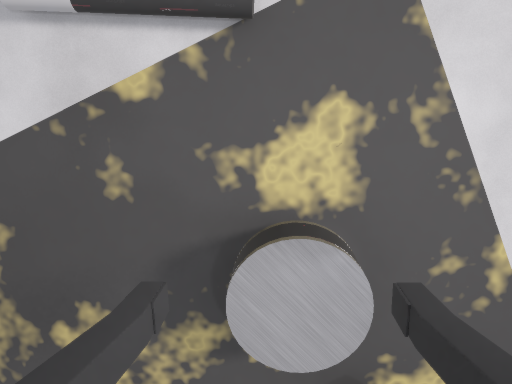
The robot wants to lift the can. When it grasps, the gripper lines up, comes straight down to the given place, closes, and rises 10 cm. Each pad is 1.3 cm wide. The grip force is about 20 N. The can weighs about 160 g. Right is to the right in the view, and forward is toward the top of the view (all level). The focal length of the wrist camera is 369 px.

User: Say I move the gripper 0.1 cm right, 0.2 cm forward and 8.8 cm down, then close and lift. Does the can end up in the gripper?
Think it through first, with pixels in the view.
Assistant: Open fingertips: (209, 225) and (350, 224)
Their height above the table: 0.6 cm
Way in: clear.
The fingers overlap it by 2.9 cm from their tips.
They only catch its edge, so the first finger pushes it aside.
Answer: No
